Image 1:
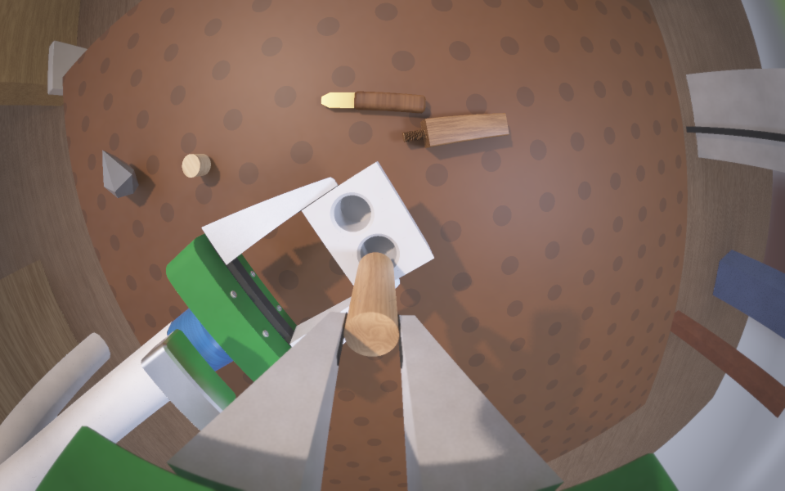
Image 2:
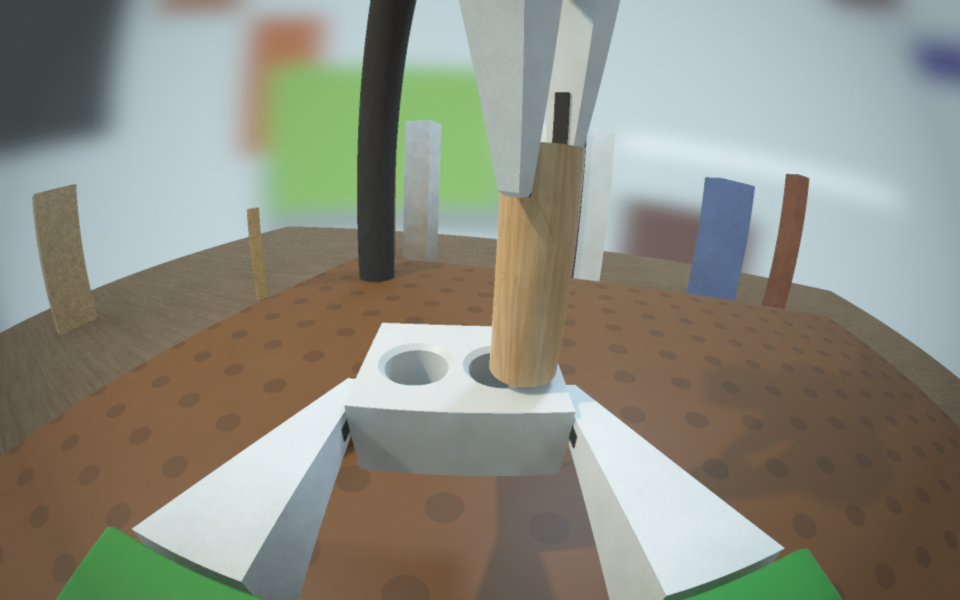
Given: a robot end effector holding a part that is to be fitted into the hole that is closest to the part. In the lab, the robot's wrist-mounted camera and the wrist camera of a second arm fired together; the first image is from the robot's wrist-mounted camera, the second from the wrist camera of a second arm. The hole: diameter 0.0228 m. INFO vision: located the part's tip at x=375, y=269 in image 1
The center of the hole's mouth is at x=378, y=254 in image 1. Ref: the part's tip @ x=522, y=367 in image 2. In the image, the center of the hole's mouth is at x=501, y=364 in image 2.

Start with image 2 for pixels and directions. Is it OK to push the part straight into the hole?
Not yet. Move the part 7.4 mm left and 4.8 mm farther from the camera. Then push it straight in.
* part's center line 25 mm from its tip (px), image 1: x=374, y=287
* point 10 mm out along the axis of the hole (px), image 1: x=377, y=260
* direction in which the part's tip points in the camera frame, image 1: [-0.03, -0.31, 0.95]
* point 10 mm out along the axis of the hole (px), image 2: x=503, y=340
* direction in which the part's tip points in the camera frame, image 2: [-0.04, 0.92, 0.40]
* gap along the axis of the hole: 3.1 mm
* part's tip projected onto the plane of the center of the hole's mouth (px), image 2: x=522, y=374
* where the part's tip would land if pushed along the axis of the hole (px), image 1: x=375, y=267
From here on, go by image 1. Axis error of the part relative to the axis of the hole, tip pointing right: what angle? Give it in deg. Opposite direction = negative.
0
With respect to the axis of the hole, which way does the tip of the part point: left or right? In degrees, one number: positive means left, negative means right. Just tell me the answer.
0
